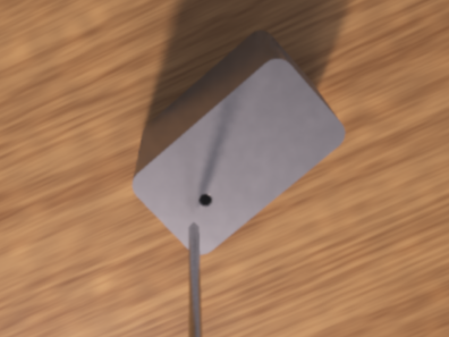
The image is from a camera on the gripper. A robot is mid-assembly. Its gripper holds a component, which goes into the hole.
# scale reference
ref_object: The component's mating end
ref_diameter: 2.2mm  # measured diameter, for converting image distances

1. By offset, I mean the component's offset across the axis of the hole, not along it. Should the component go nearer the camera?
Yes
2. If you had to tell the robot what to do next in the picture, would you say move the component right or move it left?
I'd say move it right.
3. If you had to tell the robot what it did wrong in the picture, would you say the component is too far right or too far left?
I'd say it's too far left.
